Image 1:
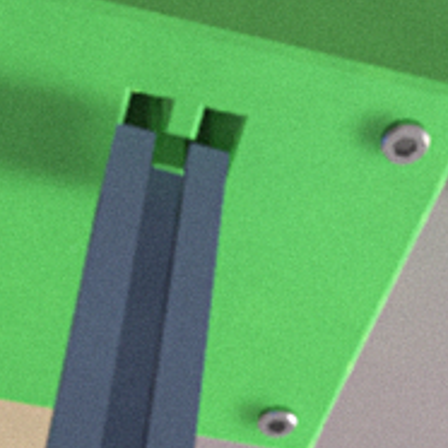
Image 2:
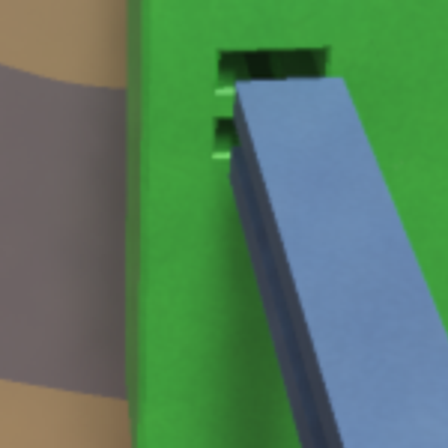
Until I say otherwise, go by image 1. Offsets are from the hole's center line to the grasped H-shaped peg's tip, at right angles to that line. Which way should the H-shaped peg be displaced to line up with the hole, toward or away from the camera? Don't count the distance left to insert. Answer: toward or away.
toward
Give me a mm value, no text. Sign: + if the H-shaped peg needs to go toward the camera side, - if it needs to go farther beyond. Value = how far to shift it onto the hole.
0.7
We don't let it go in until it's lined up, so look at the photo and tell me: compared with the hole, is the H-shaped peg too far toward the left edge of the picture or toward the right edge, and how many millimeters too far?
Toward the left edge, 1.1 mm
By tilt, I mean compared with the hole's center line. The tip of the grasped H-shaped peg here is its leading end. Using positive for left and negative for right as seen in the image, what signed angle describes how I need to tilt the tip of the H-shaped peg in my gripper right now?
5.0°
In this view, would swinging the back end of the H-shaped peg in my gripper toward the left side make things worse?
Yes
